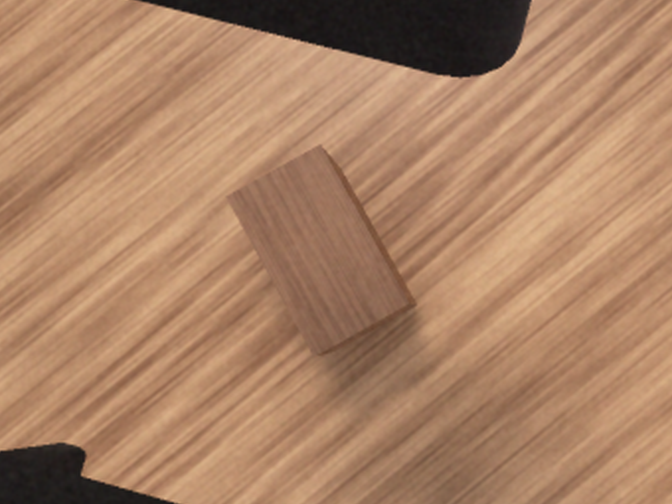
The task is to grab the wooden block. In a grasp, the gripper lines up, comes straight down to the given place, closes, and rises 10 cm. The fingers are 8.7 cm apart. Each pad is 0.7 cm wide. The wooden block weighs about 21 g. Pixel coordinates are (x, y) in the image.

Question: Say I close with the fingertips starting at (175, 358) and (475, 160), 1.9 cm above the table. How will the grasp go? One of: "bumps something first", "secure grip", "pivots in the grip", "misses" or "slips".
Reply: secure grip
